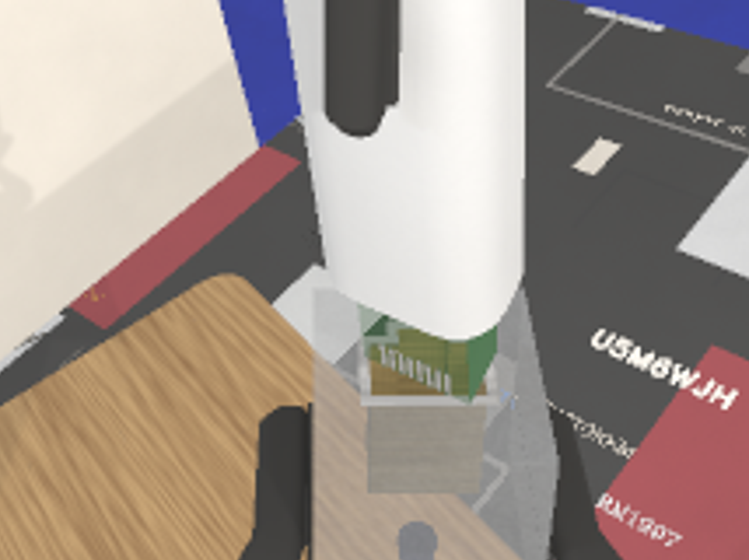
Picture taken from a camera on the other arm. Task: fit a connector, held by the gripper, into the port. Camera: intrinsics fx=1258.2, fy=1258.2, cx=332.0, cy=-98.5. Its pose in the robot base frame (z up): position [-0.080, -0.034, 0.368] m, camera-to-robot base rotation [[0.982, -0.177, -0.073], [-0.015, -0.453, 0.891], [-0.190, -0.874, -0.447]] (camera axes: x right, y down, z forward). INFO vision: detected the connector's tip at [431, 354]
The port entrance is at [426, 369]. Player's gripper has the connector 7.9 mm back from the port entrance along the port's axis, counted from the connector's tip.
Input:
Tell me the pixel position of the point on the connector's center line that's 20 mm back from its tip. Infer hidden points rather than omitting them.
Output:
[421, 232]

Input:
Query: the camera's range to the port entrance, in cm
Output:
14.4 cm

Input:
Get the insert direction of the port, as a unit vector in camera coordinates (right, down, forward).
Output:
[-0.01, 0.89, 0.45]

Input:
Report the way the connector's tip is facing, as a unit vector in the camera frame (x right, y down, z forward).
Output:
[0.09, 0.78, 0.62]

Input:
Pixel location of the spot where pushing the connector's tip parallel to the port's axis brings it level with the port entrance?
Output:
[427, 410]

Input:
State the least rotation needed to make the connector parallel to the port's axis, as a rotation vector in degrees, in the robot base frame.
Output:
[-12, 6, 2]

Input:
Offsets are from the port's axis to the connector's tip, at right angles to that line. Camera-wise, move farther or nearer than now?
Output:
Farther

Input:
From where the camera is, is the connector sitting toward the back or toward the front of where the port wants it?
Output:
front

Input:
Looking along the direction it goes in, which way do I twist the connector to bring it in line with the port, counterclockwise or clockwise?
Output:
Twist it 31° counterclockwise.

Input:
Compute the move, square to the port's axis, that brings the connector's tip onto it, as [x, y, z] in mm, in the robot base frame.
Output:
[0.3, 5.4, -0.1]

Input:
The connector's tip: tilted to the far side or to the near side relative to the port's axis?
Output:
far side

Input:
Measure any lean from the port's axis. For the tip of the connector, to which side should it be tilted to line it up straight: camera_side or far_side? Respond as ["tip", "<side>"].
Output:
["tip", "camera_side"]

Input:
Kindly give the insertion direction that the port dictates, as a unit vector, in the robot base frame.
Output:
[-0.20, 0.00, -0.98]

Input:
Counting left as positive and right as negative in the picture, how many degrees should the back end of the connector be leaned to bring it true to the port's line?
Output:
-4°

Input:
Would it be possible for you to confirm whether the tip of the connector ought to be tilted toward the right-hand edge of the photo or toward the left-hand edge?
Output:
It ought to be tilted toward the left-hand edge.

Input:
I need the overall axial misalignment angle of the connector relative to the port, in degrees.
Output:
13 degrees
